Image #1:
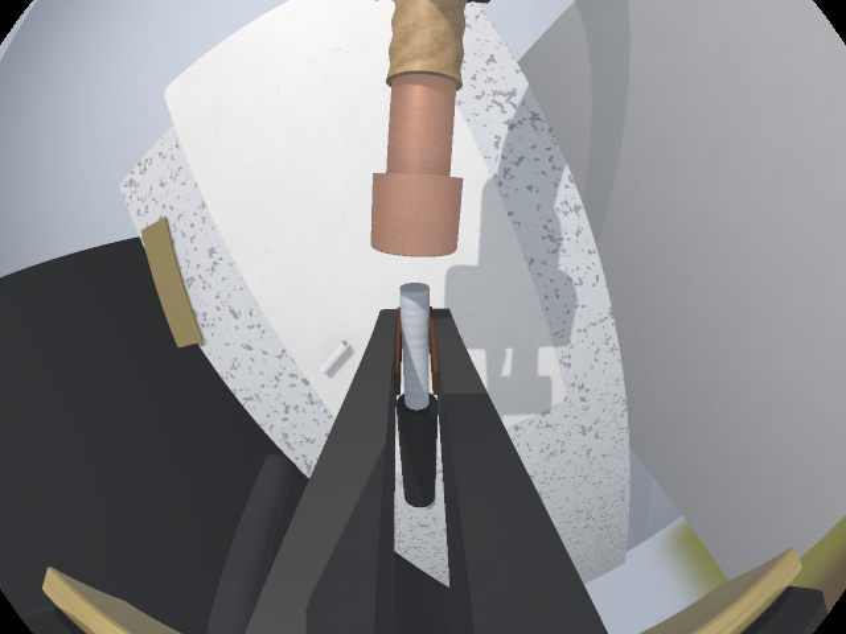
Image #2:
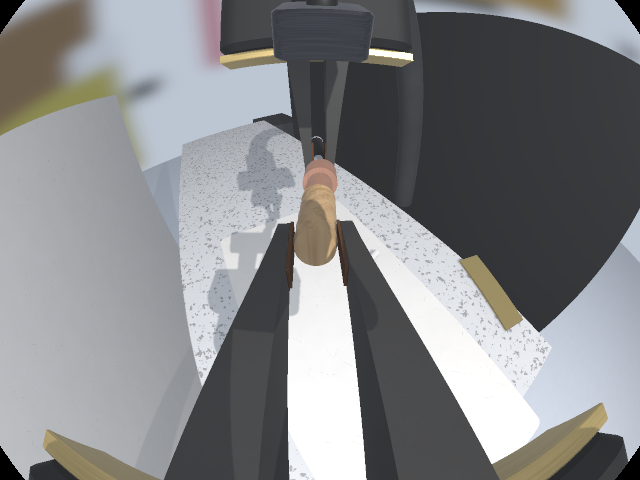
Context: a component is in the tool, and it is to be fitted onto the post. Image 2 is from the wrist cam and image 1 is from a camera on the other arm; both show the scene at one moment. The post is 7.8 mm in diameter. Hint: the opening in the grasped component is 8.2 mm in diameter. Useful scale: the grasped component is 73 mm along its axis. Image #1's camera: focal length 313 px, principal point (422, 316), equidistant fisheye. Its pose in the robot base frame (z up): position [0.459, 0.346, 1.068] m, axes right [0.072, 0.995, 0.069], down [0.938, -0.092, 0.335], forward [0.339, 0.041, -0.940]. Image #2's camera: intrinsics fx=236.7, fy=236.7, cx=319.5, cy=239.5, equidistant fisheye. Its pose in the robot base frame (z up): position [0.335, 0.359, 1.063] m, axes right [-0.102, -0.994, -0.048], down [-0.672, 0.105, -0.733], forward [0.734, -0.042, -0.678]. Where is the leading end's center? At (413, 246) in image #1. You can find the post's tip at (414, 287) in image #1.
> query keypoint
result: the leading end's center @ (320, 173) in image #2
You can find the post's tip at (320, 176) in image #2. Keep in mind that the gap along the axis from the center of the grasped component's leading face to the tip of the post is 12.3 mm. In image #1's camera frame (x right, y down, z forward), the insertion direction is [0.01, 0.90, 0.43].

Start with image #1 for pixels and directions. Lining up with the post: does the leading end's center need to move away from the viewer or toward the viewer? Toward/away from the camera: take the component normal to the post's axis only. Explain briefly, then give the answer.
Image #1: leading end at (413, 246), post at (414, 287)
Image #2: leading end at (320, 173), post at (320, 176)
Let g be the gap along the axis, d the offset away from image #1's camera, and s the offset to the right in image #1
s ≈ 0.1 mm
In image #1 it looks 9.3 mm out along the axis: 0.94 g + 0.34 d = 9.3
In image #2 it looks -1.6 mm out along the axis: 0.37 g + 0.92 d - 0.08 s = -1.6
Solving: g = 12.3 mm, d = -6.7 mm
Final answer: away
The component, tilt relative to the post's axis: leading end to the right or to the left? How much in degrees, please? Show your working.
Leading end at (413, 246)
50 mm back along its center line: (427, 36)
If it were straight, that would be at (411, 35)
The difference has a component of 16.1 px to the right
At about 4.59 px/mm, that's 16.1 / 4.59 = 3.5 mm
Its rear end leans asin(3.5 / 50) = 4° that way, so its leading end points to the left
Final answer: left, 4 degrees
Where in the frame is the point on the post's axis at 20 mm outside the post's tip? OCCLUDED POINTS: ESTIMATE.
(413, 210)
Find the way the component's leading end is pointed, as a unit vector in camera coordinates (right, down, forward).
[-0.06, 0.90, 0.42]
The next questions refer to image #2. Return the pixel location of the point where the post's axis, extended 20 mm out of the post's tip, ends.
(321, 188)
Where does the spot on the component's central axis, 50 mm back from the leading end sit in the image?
(317, 214)
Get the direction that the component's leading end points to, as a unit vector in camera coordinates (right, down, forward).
[0.03, -0.60, 0.80]
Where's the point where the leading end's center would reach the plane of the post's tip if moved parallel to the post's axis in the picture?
(319, 167)
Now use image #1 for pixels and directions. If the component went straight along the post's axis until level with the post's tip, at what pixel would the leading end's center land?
(414, 296)
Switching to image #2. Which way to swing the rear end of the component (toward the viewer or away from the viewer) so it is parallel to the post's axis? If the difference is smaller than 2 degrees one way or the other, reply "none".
none
